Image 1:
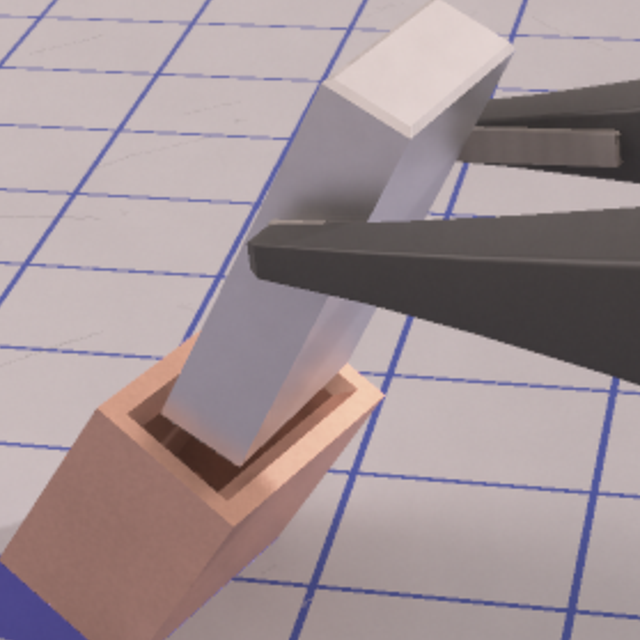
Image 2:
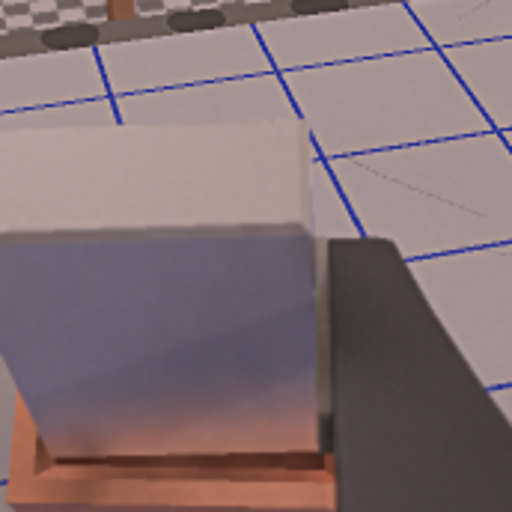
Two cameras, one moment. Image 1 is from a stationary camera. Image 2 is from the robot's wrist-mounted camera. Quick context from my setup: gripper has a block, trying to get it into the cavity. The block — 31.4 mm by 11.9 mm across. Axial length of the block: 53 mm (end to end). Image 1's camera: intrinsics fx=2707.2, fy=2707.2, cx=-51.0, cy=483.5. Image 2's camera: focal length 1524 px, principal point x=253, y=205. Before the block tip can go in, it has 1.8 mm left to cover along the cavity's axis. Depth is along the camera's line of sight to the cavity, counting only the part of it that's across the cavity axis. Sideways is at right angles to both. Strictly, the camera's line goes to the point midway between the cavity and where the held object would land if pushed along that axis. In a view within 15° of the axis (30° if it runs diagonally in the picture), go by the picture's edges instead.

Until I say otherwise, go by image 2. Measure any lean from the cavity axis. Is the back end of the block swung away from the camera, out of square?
Yes

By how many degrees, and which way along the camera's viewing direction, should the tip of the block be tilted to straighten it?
6° away from the camera

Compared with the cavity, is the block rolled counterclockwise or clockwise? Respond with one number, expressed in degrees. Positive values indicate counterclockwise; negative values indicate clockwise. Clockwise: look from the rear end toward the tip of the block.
+2

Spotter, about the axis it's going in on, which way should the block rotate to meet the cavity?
Clockwise

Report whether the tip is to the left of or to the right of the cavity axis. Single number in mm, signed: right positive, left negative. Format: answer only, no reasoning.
-0.1

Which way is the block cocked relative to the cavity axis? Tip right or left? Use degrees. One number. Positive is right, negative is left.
-2

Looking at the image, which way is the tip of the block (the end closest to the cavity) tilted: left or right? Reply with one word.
left

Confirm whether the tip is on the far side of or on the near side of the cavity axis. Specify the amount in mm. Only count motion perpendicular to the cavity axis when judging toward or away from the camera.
0.2 mm to the near side

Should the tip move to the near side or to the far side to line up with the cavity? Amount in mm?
0.2 mm to the far side
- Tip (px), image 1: x=253, y=392
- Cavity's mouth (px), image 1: x=246, y=401
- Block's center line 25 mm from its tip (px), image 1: x=330, y=243
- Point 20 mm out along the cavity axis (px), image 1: x=321, y=294
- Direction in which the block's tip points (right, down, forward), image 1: [-0.30, 0.71, 0.64]
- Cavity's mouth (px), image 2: x=189, y=411
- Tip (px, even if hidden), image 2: x=187, y=408
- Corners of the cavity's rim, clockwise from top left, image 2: x=60, y=358, x=325, y=362, x=324, y=466, x=51, y=461
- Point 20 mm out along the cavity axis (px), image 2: x=171, y=359
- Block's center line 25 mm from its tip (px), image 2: x=164, y=315
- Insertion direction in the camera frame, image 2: [0.06, 0.40, 0.92]
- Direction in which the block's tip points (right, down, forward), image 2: [0.06, 0.50, 0.86]
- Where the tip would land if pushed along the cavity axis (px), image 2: x=189, y=412
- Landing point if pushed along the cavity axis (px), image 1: x=247, y=402

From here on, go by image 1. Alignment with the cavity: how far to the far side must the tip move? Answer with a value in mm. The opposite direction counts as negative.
0.0

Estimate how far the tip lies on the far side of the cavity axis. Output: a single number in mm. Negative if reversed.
0.0
